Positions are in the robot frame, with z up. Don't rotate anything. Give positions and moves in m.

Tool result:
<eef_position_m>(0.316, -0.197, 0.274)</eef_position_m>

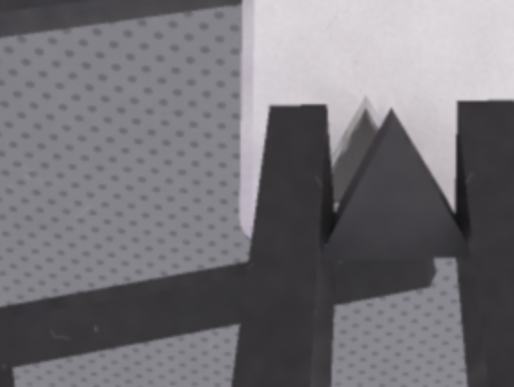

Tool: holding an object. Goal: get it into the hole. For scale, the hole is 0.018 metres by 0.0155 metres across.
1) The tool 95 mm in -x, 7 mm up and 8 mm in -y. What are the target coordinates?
(0.221, -0.205, 0.281)
